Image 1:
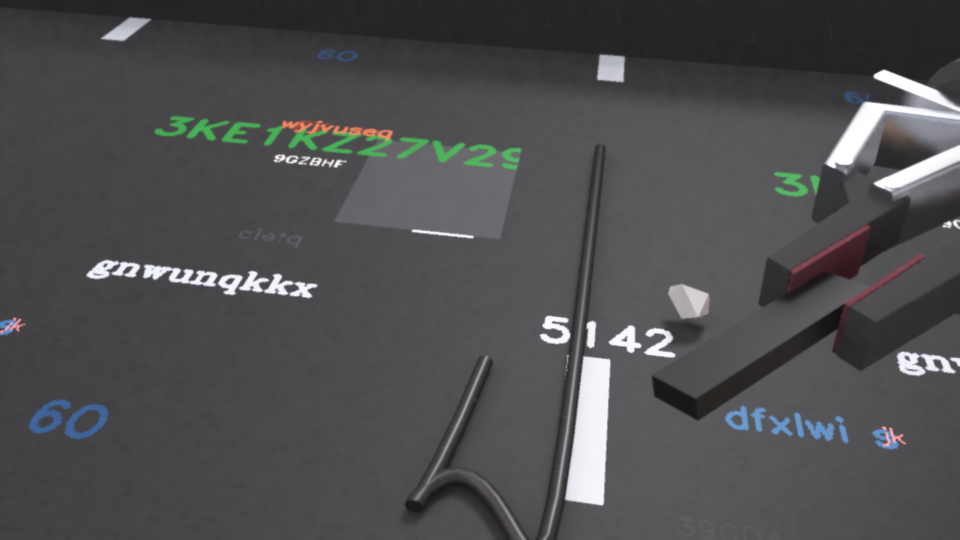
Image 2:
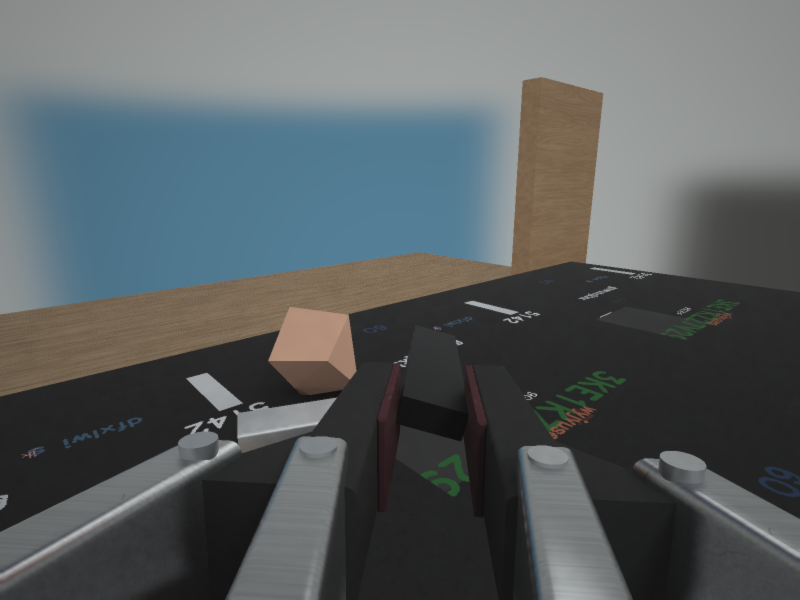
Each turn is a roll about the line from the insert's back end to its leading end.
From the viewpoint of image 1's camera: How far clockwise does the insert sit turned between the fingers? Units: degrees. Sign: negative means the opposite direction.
-14

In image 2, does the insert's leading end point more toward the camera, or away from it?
Away

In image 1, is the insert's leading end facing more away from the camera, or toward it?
Toward
